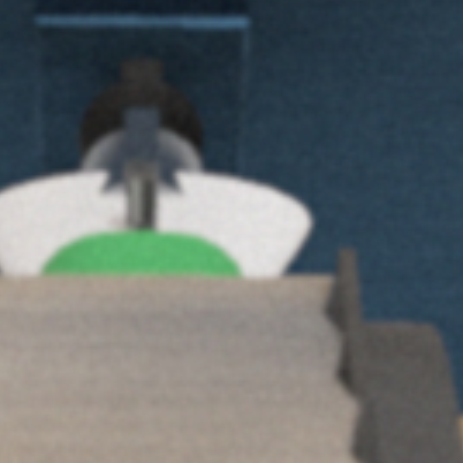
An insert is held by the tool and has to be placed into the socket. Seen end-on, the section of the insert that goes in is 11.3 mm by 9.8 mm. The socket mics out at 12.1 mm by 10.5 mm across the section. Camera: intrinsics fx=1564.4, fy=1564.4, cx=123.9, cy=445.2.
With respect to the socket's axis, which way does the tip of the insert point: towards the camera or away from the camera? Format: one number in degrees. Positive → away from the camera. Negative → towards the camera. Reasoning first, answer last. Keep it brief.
Tip at (141, 182)
30 mm back along its center line: (140, 387)
If it were straight, that would be at (137, 388)
The difference has a component of 0.4 px towards the camera
At about 13.19 px/mm, that's 0.4 / 13.19 = 0.0 mm
Its rear end leans asin(0.0 / 30) = 0° that way
Answer: 0
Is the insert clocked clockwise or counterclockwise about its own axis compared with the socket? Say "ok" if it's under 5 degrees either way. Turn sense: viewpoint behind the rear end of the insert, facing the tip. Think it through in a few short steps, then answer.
Across its tip, its midline runs from (84, 181) to (199, 182)
Matched to the socket, that would run from (84, 181) to (199, 182)
So it's rolled about 0°
Answer: ok
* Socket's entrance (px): (140, 139)
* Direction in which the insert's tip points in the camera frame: [0.01, -0.57, 0.82]
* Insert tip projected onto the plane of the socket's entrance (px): (142, 140)
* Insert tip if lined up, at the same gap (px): (139, 181)
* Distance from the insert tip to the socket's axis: 0.2 mm
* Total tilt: 0 degrees
